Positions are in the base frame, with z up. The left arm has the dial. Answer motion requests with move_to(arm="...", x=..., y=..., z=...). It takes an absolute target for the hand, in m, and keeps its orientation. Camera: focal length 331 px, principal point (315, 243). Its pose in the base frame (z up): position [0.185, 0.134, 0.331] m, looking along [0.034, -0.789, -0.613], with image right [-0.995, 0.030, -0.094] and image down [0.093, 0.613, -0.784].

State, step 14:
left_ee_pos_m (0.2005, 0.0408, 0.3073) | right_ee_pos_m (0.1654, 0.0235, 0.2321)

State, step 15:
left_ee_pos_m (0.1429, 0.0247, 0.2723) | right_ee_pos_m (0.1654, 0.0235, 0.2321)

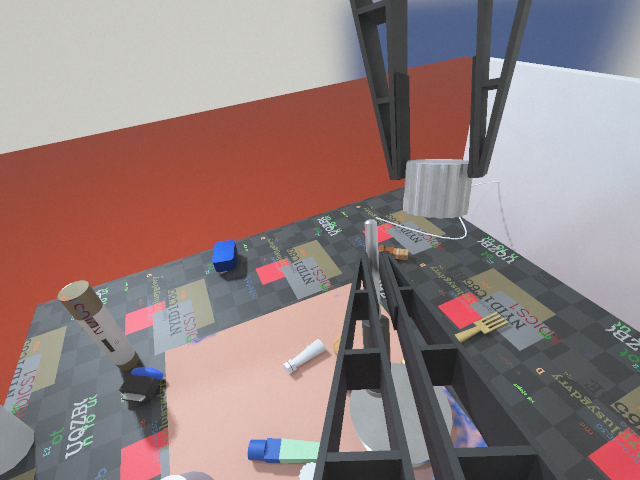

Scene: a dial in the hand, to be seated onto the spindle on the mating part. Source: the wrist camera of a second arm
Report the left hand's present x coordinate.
0.1429
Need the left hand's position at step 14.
(0.2005, 0.0408, 0.3073)
